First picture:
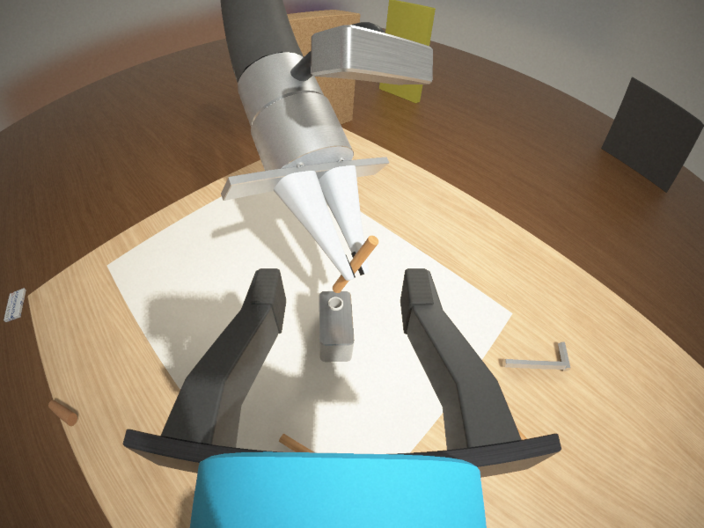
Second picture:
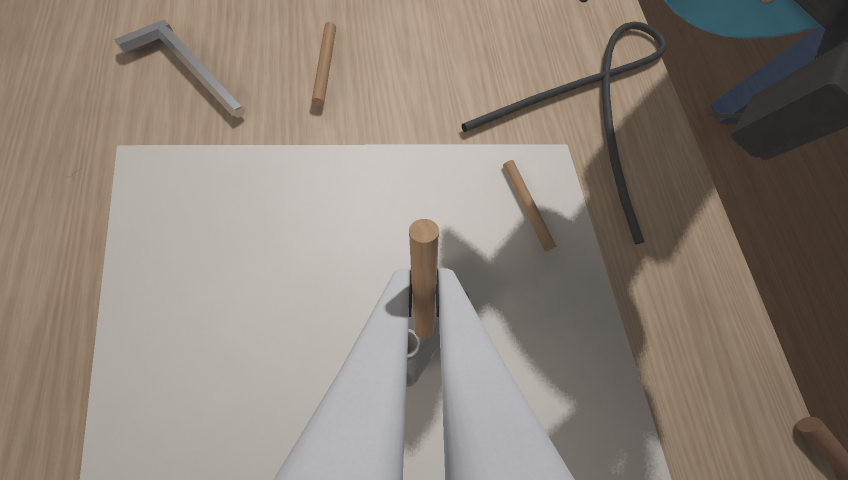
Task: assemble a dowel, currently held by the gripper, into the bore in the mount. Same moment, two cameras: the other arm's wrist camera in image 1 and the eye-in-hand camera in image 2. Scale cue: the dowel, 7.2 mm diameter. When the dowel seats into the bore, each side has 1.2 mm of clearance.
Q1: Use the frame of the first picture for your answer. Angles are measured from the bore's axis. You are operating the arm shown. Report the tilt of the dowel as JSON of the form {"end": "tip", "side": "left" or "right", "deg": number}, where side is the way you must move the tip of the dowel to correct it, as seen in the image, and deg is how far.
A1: {"end": "tip", "side": "right", "deg": 20}
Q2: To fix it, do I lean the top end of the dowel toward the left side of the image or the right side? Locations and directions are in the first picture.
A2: Left side
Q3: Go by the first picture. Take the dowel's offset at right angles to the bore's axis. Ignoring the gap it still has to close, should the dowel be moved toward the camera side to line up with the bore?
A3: No
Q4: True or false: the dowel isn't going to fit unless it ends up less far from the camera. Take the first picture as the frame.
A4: False
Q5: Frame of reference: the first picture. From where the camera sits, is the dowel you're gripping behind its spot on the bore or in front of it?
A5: In front
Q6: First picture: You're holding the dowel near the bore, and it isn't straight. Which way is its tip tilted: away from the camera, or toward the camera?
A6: away
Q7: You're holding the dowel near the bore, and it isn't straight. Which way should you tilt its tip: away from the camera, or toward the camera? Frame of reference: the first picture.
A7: toward
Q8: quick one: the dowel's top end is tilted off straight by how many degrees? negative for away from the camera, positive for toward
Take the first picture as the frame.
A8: +5°
